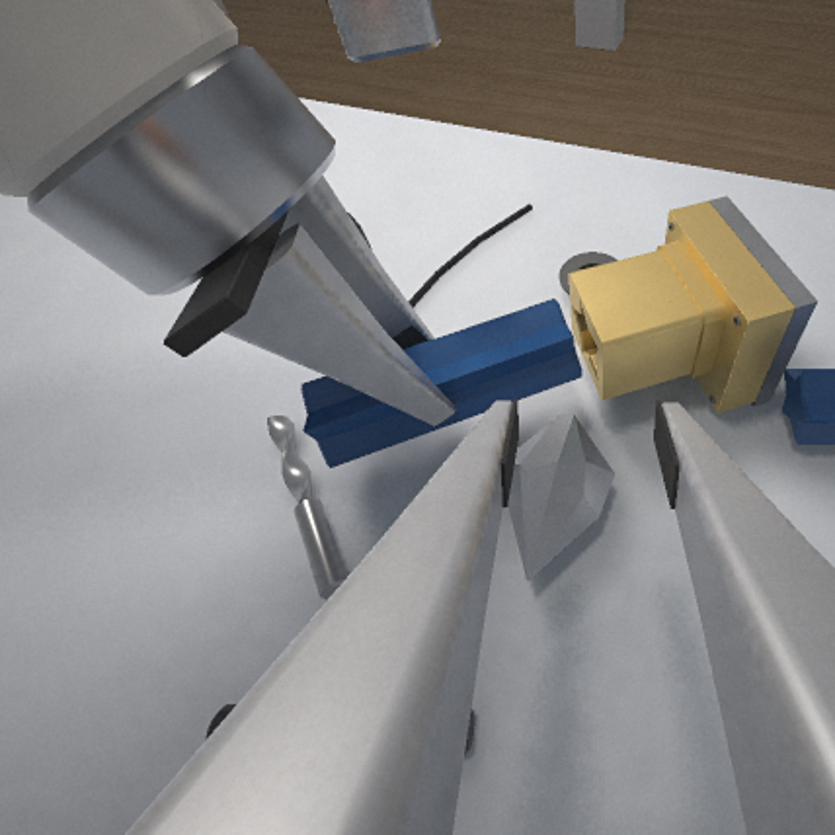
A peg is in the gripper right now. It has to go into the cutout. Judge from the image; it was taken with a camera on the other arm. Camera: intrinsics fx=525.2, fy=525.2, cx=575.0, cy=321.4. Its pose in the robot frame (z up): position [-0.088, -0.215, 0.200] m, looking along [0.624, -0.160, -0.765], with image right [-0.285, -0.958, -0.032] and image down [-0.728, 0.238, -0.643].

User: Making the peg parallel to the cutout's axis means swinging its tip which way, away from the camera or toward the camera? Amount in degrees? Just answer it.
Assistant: away, 3°
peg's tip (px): (569, 337)
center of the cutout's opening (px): (585, 337)
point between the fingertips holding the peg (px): (441, 388)
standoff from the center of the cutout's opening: 8.2 mm
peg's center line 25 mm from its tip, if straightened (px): (515, 352)

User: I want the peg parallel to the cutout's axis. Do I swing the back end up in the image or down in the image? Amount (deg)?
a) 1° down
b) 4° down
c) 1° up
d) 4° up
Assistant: d

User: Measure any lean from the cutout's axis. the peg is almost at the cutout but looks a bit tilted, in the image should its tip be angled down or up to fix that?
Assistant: its tip should be angled down.

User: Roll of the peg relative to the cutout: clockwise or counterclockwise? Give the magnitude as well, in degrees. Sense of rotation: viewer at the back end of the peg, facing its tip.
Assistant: counterclockwise, 16°
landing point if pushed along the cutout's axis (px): (586, 332)
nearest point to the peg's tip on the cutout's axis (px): (568, 342)

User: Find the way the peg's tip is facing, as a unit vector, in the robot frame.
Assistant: [0.05, -1.00, 0.08]
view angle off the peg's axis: 84°

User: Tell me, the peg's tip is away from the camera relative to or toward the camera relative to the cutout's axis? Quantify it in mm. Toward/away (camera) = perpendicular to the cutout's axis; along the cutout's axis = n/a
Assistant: Can't tell exactly from this view: probably between 13.0 mm toward and 7.0 mm away. I'd look again from closer, or from another side.

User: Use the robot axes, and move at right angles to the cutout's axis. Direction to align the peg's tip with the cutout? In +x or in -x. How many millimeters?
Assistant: +x, 1.9 mm
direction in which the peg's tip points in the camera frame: [0.94, -0.33, 0.13]
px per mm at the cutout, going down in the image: 2.2

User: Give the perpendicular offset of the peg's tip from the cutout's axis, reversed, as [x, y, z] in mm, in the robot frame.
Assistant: [1.9, 0.1, -6.1]
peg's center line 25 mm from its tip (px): (516, 355)
